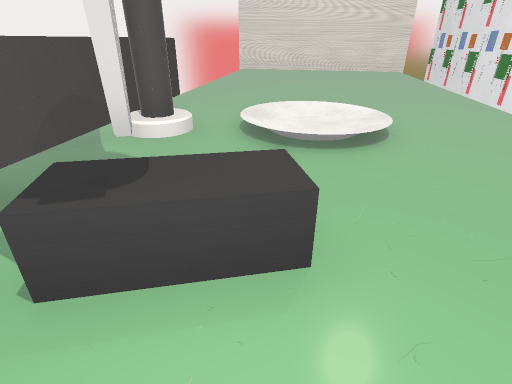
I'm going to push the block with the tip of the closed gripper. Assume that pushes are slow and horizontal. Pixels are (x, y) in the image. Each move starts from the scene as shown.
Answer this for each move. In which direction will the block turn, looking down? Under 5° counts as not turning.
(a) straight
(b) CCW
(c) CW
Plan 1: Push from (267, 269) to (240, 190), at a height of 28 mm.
b
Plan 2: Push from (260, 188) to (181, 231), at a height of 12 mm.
c
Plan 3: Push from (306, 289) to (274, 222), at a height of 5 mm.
b
